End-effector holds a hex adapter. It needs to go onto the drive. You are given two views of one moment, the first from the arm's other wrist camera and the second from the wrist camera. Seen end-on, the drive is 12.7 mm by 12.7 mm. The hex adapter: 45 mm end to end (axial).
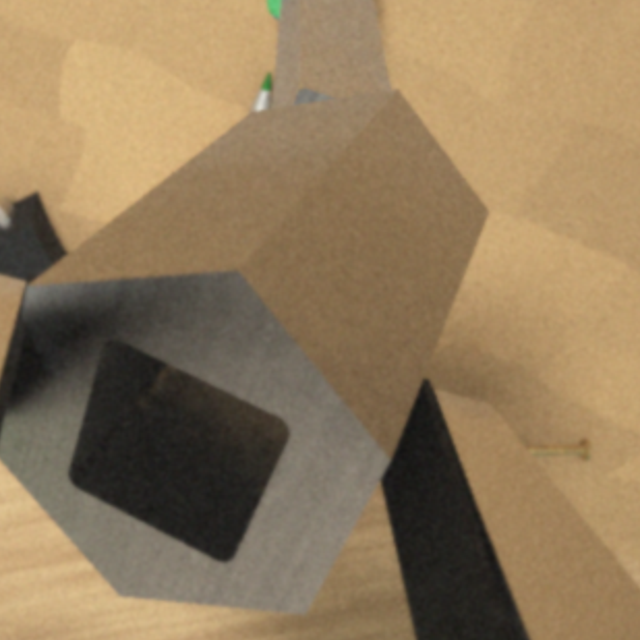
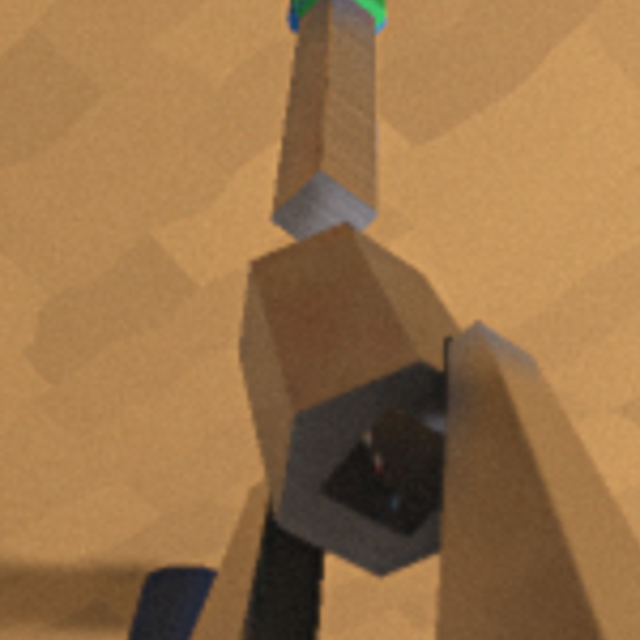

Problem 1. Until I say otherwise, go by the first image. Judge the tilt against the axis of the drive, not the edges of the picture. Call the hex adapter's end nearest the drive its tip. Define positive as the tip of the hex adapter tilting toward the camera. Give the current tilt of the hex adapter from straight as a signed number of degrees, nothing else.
-7
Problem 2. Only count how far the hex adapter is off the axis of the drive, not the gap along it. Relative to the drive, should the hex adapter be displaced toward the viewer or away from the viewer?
Away from the viewer
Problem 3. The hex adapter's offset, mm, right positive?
0.8 mm
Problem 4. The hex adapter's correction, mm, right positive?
-0.8 mm
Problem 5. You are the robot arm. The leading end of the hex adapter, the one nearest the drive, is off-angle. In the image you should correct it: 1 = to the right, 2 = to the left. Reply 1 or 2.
2
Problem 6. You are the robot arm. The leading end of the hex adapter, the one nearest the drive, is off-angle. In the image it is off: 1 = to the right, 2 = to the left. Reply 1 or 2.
1
